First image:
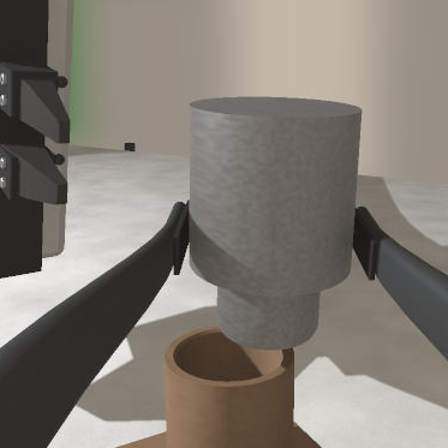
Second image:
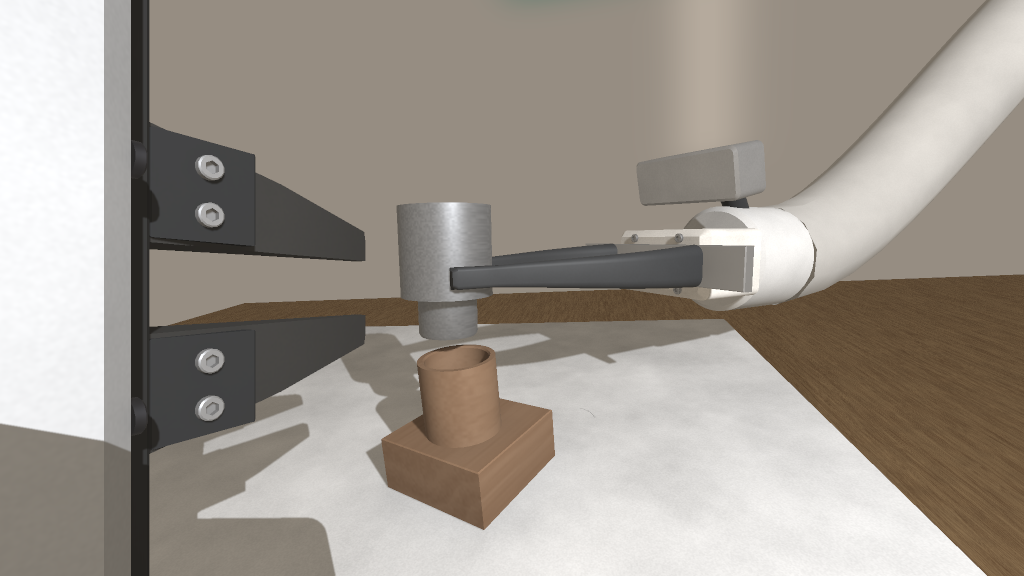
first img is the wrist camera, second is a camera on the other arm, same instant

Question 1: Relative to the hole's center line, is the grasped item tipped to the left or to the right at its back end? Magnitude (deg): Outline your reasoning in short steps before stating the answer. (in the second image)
Bottom at [448, 333]
50 mm back along its center line: [445, 222]
If it were straight, that would be at [436, 223]
The difference has a component of 8.3 px to the right
At about 2.3 px/mm, that's 8.3 / 2.3 = 3.6 mm
Its back end leans asin(3.6 / 50) = 4° that way, so its bottom points to the left
=> 4° right

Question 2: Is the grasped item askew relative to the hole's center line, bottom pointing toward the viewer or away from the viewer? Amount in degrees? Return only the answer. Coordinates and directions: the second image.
3° toward

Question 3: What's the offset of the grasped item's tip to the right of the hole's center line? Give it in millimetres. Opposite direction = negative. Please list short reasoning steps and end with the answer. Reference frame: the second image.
Bottom at [448, 333], hole at [456, 356]
Gap along the axis ≈ 8.2 mm
Pushed straight in, it lands at [450, 350]
Its miss has a component of 5.1 px to the left
Scale that way ≈ 2.25 px/mm
Offset = 5.1 / 2.25 = 2.3 mm
=> -2.3

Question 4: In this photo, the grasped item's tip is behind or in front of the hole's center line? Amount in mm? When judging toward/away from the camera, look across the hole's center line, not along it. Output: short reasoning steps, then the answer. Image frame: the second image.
The second image: bottom at [448, 333], hole at [456, 356]
The first image: bottom at [267, 323], hole at [229, 352]
Let g be the gap along the axis, d the offset away from the second image's camera, and s the offset to the right in the second image
s ≈ -2.2 mm
In the second image it looks 10.8 mm out along the axis: 0.95 g + 0.32 d = 10.8
In the first image it looks 9.9 mm across the axis (right is positive): 0.94 d - 0.33 s = 9.9
Solving: g = 8.1 mm, d = 9.8 mm
=> 9.8 mm behind
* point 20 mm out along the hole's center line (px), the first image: [229, 279]
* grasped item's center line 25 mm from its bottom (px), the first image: [270, 233]
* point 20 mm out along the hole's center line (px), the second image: [451, 312]
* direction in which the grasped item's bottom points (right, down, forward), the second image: [0.02, 0.99, 0.12]
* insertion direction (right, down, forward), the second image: [0.08, 0.98, 0.18]
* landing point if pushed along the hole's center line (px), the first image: [267, 353]

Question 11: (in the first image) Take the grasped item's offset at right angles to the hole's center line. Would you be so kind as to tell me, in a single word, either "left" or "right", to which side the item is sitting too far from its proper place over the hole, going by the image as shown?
right
